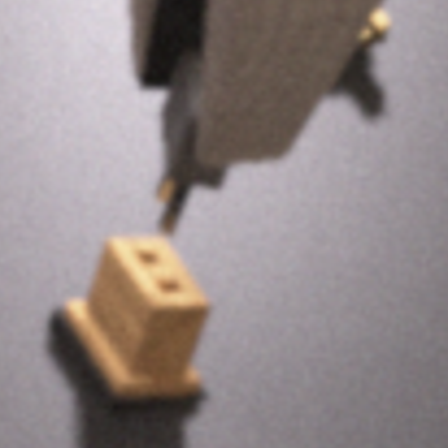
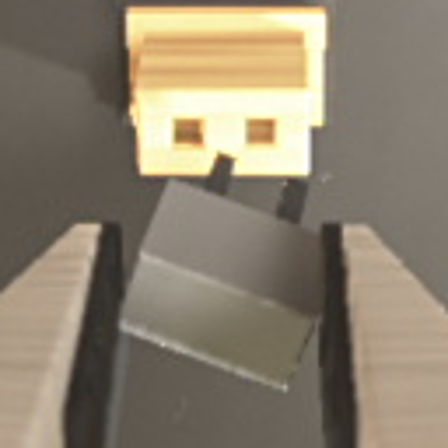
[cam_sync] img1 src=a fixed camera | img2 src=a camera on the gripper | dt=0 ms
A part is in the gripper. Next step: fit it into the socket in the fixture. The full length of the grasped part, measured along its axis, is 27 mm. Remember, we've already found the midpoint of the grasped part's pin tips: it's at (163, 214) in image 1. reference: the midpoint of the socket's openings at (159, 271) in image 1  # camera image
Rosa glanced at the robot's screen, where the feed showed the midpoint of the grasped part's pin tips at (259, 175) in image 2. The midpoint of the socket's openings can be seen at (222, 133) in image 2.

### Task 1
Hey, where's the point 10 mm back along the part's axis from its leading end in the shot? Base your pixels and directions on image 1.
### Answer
(182, 168)
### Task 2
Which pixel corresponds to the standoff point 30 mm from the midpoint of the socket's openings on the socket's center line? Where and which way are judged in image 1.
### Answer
(212, 116)
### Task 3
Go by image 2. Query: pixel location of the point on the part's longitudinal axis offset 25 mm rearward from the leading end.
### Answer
(217, 310)
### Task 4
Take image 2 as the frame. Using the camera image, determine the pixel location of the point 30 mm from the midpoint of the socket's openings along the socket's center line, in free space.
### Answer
(214, 299)
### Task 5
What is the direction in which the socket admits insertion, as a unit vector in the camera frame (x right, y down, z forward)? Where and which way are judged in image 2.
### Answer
[0.00, -0.46, 0.89]
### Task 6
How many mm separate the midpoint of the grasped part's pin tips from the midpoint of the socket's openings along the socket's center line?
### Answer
8.5 mm
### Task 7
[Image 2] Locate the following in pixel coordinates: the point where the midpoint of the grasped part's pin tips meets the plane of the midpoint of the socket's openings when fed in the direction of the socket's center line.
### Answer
(260, 134)
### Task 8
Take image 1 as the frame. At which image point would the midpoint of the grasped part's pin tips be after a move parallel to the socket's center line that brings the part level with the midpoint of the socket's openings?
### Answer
(149, 256)
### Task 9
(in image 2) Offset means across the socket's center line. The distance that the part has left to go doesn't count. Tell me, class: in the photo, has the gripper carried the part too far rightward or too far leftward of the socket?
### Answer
It has carried it too far rightward.
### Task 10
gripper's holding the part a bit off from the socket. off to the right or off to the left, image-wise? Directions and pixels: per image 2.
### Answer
to the right
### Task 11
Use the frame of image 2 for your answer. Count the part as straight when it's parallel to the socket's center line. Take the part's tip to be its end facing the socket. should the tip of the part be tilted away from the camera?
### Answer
no
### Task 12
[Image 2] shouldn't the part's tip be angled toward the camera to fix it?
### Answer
yes
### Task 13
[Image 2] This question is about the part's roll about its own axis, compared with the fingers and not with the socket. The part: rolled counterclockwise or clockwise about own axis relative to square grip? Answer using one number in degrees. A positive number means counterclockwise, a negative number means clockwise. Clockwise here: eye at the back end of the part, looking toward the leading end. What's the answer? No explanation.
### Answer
-19
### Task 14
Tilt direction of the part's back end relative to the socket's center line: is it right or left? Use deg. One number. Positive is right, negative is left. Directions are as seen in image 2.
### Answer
-9
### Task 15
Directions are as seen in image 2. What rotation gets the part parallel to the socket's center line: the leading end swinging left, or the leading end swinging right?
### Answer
Left
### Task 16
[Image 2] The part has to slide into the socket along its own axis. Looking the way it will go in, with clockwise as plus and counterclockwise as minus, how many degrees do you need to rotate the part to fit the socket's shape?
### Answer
-19°
